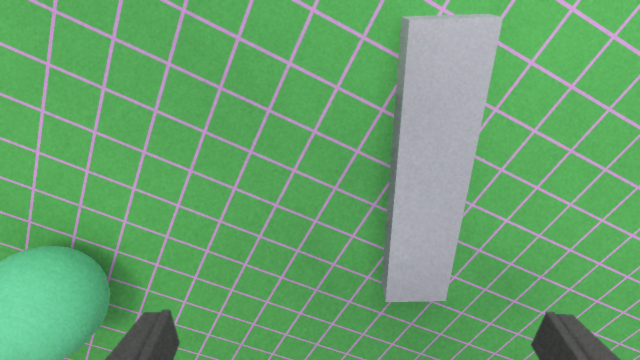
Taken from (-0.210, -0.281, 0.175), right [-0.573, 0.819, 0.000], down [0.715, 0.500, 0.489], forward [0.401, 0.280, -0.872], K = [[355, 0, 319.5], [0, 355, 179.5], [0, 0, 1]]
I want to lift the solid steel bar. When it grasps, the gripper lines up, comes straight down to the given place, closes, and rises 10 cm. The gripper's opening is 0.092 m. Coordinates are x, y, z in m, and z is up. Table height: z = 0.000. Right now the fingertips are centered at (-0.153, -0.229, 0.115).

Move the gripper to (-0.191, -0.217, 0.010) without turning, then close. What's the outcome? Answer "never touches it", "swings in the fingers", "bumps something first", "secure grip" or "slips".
swings in the fingers
